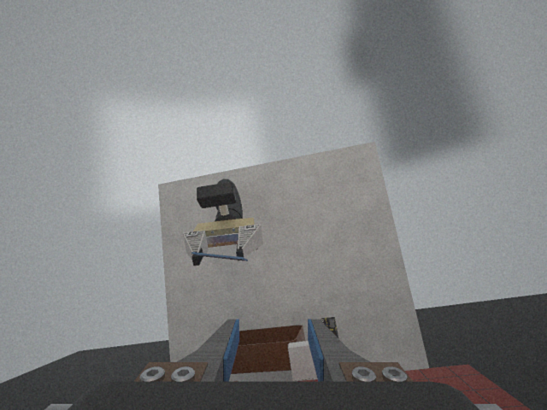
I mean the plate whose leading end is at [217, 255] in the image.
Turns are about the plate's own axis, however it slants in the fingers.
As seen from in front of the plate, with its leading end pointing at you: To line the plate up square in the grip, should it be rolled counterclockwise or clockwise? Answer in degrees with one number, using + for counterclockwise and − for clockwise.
+12
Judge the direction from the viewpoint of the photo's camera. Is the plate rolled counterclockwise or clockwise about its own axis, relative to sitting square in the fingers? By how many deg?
clockwise, 12°
